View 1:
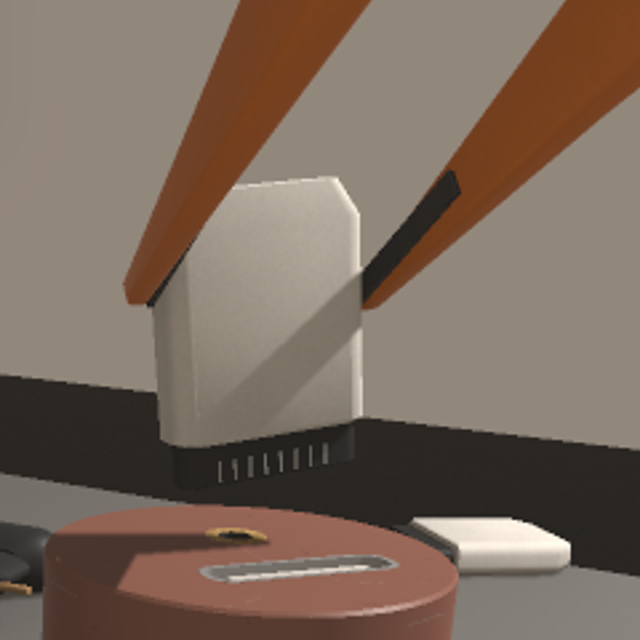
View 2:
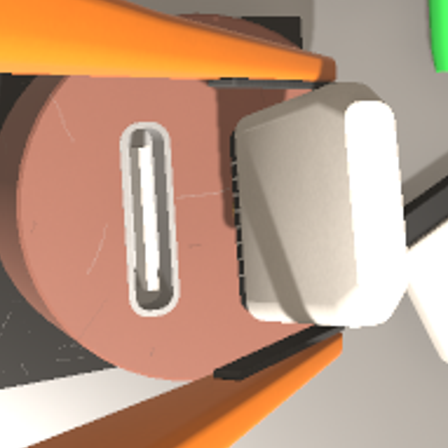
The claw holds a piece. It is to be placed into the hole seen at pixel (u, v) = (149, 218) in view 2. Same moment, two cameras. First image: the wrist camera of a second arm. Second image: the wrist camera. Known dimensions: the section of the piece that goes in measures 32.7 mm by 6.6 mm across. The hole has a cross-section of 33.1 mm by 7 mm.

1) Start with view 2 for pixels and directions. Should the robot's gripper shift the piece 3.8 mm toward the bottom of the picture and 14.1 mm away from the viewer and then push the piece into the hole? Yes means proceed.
No. That move goes the wrong way. Swing the piece's tail end 7.0° toward the bottom of the picture, pivoting on its leading end. Turn it 2.5° anticlockwise, as seen from its tail end. Move the piece 3.8 mm toward the bottom of the picture and 14.1 mm toward the viewer. Then guide it straight in.
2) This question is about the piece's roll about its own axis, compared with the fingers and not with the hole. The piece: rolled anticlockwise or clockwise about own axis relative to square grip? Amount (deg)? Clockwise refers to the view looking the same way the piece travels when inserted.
0.1° clockwise
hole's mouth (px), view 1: (300, 567)
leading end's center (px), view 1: (264, 472)
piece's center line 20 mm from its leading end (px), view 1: (259, 353)
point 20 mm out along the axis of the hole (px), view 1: (311, 445)
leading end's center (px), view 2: (251, 218)
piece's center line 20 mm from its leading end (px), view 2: (298, 211)
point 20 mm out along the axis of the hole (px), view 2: (185, 227)
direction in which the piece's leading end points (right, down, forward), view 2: [-0.49, 0.17, 0.85]
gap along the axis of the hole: 12.8 mm
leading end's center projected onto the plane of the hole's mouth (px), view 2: (225, 213)
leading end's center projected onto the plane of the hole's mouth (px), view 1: (258, 545)
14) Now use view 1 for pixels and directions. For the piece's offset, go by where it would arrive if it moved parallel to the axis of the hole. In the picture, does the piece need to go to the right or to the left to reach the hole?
It needs to go to the right.
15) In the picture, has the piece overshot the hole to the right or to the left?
It has overshot to the left.
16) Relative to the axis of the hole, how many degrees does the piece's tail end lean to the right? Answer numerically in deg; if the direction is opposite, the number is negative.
-6.3
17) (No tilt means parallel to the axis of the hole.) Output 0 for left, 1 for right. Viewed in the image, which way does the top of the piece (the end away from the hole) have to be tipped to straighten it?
1
